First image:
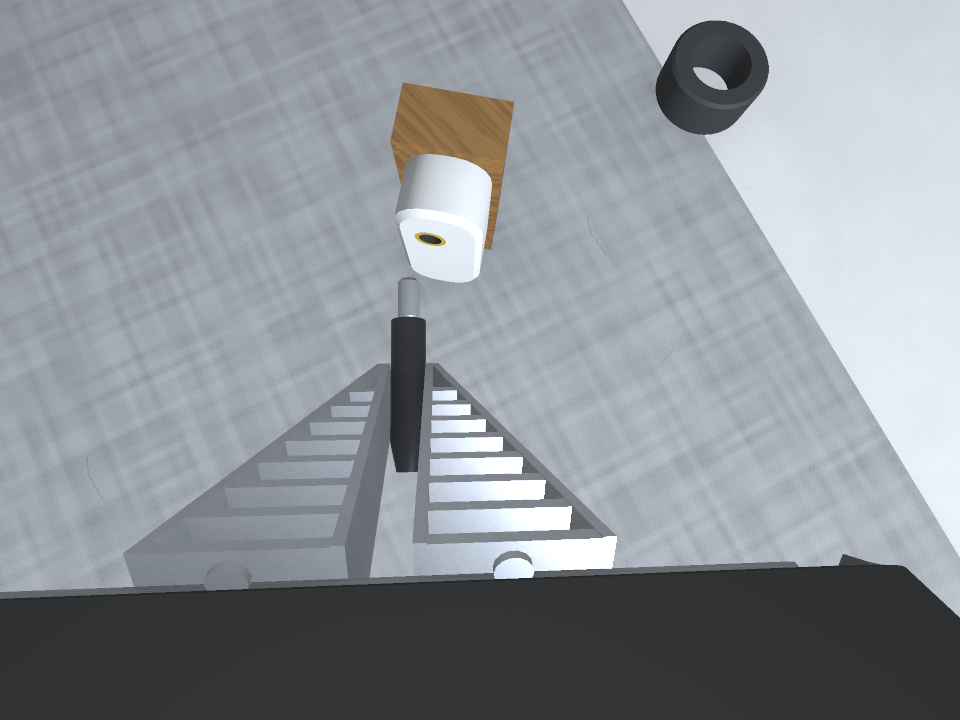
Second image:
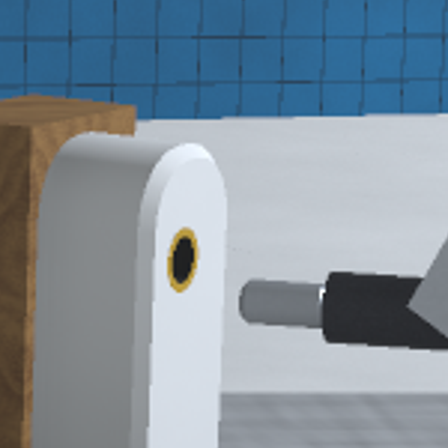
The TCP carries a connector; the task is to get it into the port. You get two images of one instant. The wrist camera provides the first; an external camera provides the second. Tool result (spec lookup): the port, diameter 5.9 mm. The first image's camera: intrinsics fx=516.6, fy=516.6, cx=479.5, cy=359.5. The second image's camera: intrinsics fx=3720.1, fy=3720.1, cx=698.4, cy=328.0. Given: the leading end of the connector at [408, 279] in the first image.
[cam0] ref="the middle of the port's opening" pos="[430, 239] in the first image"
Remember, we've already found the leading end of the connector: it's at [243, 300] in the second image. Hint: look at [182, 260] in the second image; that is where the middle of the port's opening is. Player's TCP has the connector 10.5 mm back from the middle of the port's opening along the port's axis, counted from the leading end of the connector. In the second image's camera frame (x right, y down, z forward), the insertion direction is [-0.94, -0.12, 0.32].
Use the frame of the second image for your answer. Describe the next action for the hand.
Swing the connector's tail end 3° toward the bottom of the picture and 10° to the near side, pivoting on its tip. Shift the connector 4.0 mm toward the top of the picture and 3.2 mm to the far side. Then guide it straight in.
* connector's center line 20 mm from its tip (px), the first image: [408, 355]
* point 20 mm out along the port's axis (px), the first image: [415, 314]
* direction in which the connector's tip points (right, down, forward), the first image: [-0.02, -0.99, 0.17]
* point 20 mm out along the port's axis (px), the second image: [328, 278]
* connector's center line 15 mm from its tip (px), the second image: [362, 309]
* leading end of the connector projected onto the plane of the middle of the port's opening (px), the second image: [166, 290]
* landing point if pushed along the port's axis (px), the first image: [416, 241]
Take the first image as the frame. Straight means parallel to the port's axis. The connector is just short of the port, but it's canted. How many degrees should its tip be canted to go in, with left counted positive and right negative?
-11°
